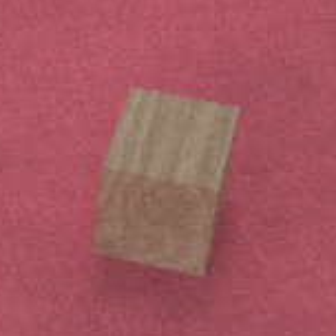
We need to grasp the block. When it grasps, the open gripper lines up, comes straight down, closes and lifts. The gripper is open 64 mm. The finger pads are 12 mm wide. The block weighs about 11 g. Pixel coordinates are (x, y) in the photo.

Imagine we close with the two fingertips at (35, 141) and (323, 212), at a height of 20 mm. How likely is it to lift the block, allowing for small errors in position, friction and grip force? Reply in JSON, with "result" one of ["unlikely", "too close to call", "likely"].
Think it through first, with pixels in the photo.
Way in: clear.
The fingers overlap it by 6 mm from their tips.
Width at the pads: 24 mm
Once gripped, the pads press on it head-on.
Weight: about 11 g
Center of mass: (166, 180), 6 mm horizontally from the middle of where it's gripped
The pads can hold that.
Answer: {"result": "likely"}
